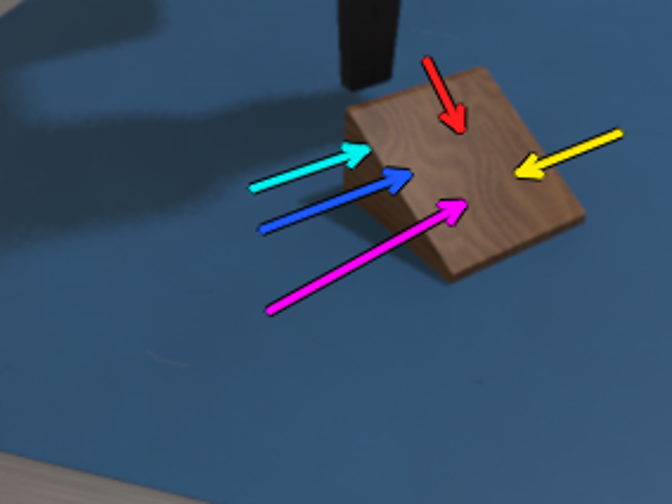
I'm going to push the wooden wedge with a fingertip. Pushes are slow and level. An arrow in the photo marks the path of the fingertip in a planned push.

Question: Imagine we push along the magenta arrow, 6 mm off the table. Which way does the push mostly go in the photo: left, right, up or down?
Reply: right

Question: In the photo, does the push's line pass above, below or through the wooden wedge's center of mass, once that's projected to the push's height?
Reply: Below it

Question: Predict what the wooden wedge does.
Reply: It slides, and turns counterclockwise by about 25° (seen from above).
